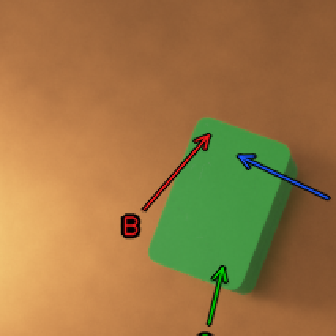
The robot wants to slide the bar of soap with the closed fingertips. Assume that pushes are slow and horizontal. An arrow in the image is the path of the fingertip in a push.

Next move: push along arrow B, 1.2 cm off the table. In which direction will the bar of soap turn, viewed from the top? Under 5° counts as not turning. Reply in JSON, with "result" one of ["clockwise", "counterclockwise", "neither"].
{"result": "clockwise"}
